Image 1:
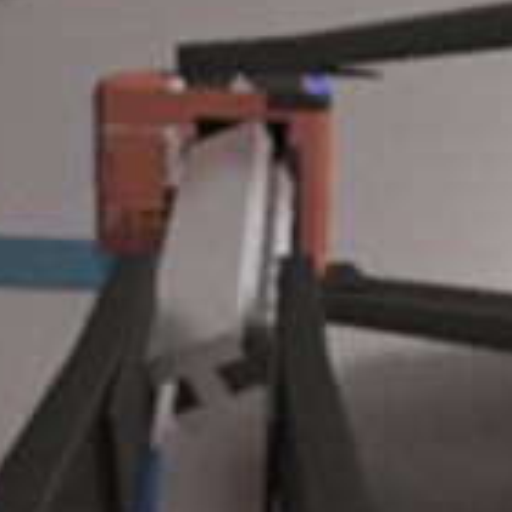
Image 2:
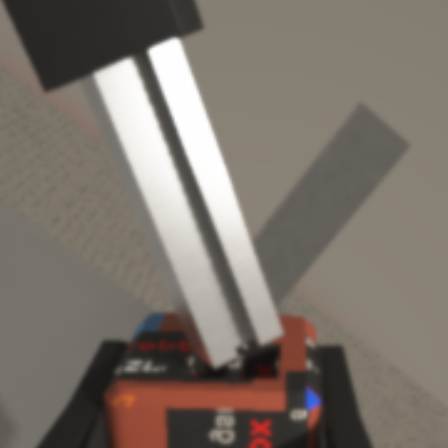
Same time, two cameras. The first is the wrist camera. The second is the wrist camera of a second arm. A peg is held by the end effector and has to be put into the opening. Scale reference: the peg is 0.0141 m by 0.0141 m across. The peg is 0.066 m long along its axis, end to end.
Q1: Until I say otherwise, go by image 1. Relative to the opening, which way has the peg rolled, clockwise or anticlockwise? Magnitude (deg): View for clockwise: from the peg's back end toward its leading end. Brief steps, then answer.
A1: Across its leading end, its midline runs from (204, 179) to (276, 151)
Matched to the opening, that would run from (200, 164) to (279, 166)
So it's rolled about 25° anticlockwise
Final answer: 25° anticlockwise
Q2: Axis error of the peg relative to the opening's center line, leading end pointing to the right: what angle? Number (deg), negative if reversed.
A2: 0
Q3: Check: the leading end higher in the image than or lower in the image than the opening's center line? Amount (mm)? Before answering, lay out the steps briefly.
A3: Leading end at (240, 165), opening at (241, 166)
Gap along the axis ≈ 3.2 mm
Pushed straight in, it lands at (241, 163)
Its miss has a component of 2.8 px toward the top of the picture
Scale that way ≈ 5.52 px/mm
Offset = 2.8 / 5.52 = 0.5 mm
Final answer: 0.5 mm higher
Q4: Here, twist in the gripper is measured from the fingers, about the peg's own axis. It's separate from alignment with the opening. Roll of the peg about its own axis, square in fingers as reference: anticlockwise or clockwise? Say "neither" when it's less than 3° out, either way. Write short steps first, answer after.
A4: Across its leading end, its midline runs from (204, 179) to (276, 151)
Square in the fingers, that would run from (200, 164) to (279, 166)
So it's rolled about 25° anticlockwise
Final answer: Anticlockwise
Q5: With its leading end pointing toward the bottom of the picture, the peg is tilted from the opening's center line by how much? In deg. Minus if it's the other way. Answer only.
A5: -20
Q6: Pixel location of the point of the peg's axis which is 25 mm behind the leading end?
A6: (230, 234)
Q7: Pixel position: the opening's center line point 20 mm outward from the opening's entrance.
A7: (233, 179)
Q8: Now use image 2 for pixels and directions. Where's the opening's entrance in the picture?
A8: (234, 359)
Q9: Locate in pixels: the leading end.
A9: (236, 343)
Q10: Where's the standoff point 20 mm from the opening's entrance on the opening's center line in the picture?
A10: (234, 255)
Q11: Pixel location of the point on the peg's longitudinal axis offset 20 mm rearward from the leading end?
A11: (197, 243)
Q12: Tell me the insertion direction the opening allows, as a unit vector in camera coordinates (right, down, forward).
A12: [0.00, 0.88, 0.48]
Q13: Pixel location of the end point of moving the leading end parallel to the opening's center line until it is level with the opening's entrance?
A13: (236, 359)
